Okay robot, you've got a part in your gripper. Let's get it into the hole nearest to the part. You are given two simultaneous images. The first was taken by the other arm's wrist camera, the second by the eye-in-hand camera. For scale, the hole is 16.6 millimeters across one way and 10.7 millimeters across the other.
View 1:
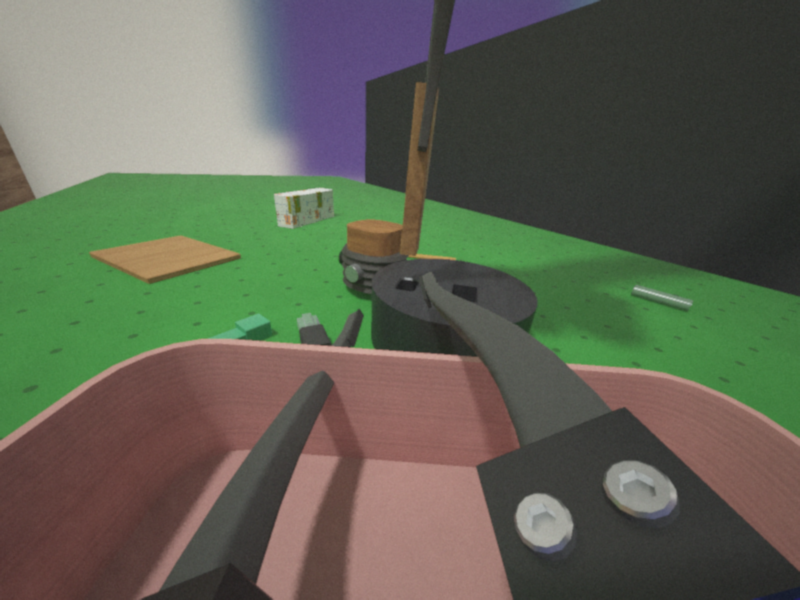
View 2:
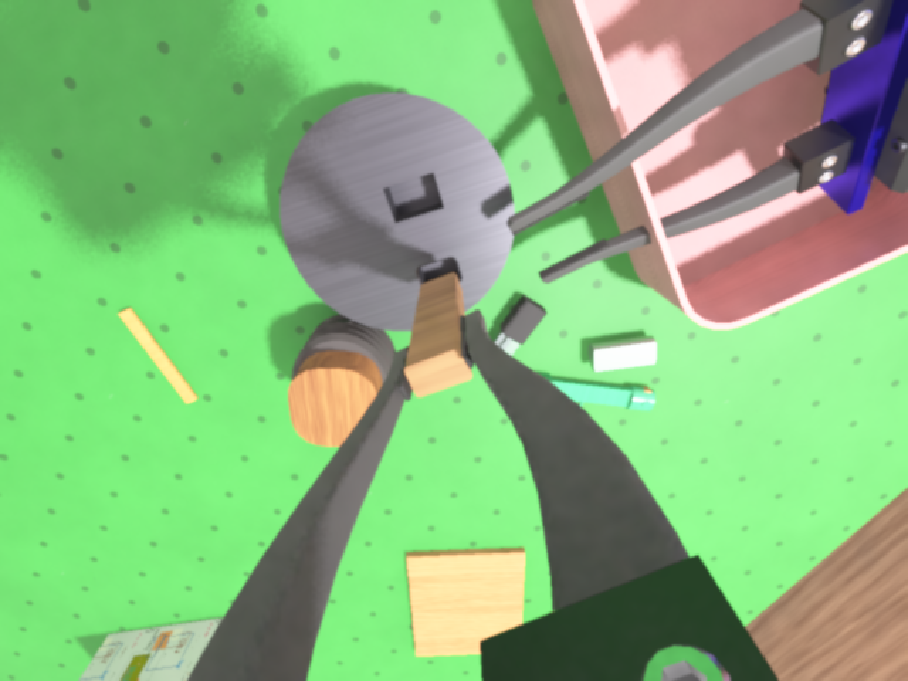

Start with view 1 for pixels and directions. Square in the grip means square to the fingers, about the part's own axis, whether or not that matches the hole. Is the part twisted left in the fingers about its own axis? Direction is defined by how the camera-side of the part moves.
yes
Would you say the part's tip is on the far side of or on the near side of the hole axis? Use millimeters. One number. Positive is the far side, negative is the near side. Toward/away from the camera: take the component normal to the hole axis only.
-0.9
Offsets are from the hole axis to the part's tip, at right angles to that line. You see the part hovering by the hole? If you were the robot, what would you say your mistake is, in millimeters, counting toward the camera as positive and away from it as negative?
+0.9 mm
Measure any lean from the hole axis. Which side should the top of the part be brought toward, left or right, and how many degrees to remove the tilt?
Left, 2°
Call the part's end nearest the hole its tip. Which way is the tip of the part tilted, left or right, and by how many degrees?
Left, 2 degrees
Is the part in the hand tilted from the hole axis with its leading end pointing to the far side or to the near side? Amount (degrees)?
far side, 1 deg
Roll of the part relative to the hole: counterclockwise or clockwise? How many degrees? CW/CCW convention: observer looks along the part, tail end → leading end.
counterclockwise, 4 deg
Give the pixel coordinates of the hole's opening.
[407, 284]
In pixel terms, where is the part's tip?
[409, 250]
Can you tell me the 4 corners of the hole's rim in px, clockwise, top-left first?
[401, 277], [419, 280], [413, 291], [394, 288]
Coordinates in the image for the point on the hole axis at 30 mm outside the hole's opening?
[411, 232]
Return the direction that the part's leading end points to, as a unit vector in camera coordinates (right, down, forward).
[-0.09, 0.88, 0.46]
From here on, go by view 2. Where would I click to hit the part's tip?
[441, 288]
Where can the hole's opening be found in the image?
[439, 274]
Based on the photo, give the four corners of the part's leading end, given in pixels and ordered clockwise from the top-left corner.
[419, 285], [454, 271], [463, 292], [427, 305]
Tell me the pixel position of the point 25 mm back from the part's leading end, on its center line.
[440, 309]
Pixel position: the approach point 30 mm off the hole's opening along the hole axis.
[438, 298]
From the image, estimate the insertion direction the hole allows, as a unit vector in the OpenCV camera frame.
[-0.02, -0.41, 0.91]
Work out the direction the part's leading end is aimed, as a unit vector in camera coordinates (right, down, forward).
[-0.02, -0.38, 0.93]
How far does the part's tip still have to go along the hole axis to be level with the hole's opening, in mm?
19.9 mm
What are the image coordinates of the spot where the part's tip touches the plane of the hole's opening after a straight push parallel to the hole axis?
[441, 274]
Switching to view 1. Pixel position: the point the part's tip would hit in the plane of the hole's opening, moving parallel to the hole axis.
[407, 284]
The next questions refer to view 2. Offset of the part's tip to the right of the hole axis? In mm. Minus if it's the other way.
0.9
